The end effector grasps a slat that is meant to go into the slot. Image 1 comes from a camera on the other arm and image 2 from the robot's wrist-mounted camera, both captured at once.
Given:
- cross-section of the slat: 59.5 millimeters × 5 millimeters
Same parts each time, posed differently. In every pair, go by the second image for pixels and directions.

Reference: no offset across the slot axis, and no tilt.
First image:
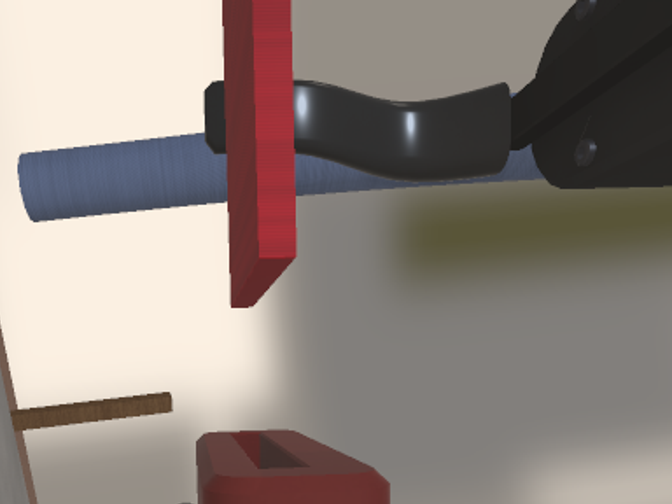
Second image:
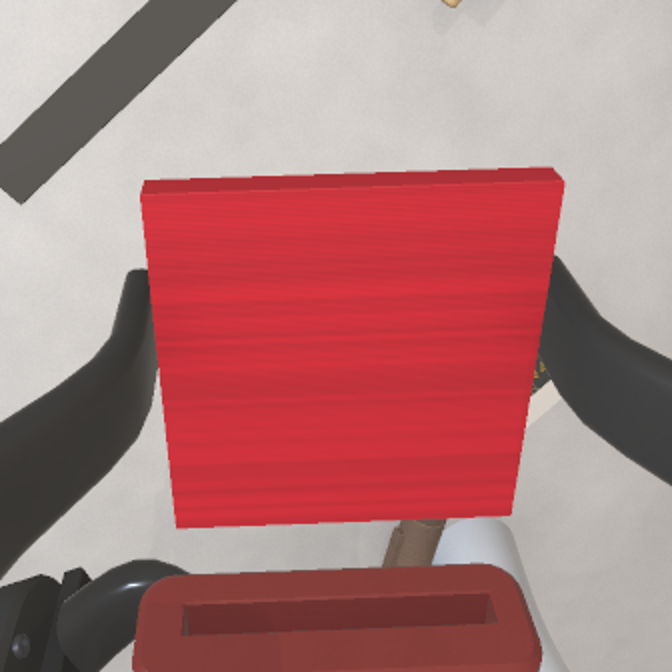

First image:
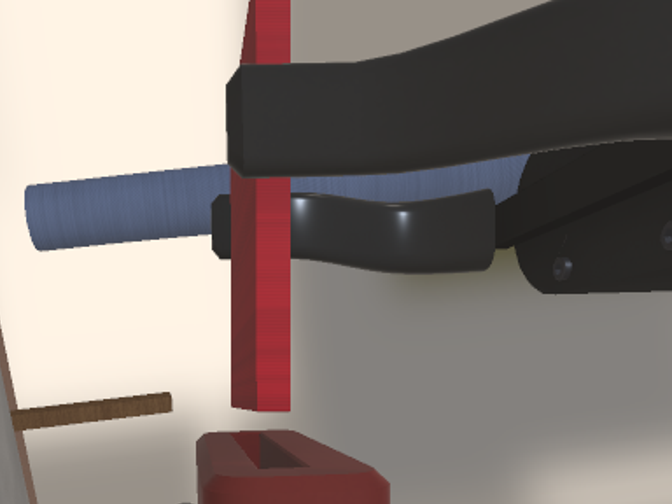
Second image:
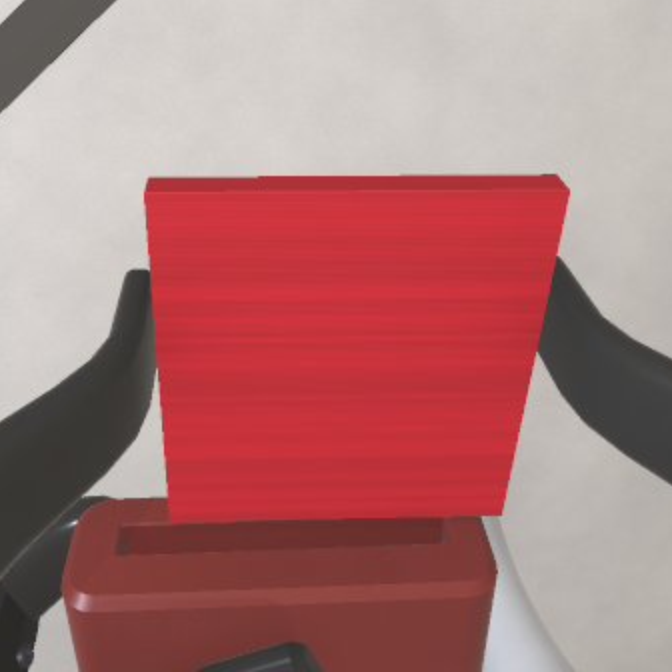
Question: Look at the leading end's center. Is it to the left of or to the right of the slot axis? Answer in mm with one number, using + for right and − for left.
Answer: +9
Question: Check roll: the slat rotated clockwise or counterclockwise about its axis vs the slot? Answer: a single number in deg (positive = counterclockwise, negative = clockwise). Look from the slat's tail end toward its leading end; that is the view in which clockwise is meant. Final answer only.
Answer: 0
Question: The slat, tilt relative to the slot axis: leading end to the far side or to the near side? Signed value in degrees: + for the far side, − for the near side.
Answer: +1
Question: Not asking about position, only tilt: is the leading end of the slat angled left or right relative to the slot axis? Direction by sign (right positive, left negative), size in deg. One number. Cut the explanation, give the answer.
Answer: -2
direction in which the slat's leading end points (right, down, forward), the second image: [-0.01, 0.89, 0.46]
